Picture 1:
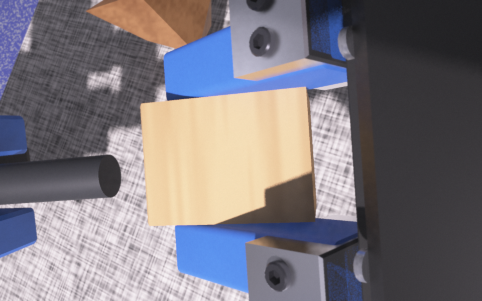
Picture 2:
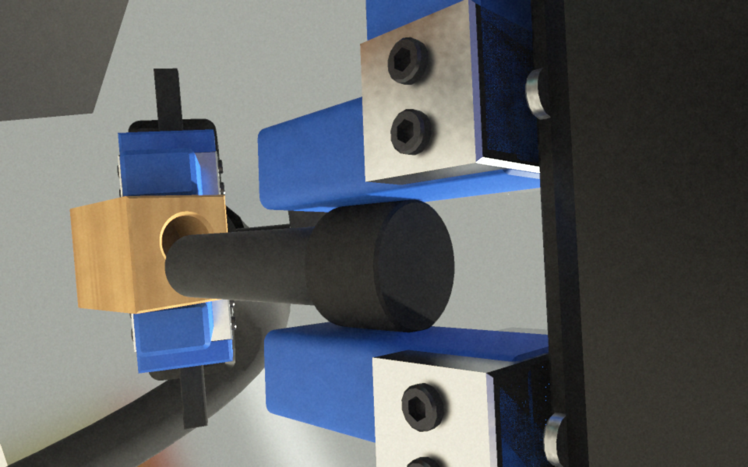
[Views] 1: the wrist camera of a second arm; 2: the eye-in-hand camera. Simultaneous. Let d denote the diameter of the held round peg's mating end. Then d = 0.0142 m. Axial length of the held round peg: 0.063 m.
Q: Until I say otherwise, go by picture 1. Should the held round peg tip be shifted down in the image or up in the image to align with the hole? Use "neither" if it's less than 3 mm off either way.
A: up
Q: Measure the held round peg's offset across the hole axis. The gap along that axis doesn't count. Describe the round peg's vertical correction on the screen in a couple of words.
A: Move it up
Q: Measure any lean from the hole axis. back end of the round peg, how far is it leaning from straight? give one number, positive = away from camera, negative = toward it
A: -2°
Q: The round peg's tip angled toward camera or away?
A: away
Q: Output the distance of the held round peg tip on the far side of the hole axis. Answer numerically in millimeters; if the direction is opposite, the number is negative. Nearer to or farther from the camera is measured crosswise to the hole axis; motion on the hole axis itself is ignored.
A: 12.9
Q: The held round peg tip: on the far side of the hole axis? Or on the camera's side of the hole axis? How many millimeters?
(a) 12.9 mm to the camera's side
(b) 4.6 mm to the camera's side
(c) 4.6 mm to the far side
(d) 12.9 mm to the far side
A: d
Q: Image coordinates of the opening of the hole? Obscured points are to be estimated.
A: [164, 154]
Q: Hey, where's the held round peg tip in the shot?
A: [110, 175]
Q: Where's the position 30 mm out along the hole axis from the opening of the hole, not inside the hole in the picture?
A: [70, 161]
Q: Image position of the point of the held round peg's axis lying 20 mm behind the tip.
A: [55, 180]
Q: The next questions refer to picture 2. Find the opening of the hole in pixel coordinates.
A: [188, 241]
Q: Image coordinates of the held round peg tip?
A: [193, 265]
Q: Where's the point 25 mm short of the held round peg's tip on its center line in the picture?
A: [263, 265]
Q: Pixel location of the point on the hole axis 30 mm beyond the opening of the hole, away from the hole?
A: [252, 236]
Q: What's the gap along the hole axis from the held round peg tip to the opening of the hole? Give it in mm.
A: 25.1 mm
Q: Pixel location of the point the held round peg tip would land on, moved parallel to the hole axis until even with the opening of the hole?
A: [144, 267]
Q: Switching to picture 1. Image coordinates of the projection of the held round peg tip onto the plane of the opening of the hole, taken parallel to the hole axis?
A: [182, 171]
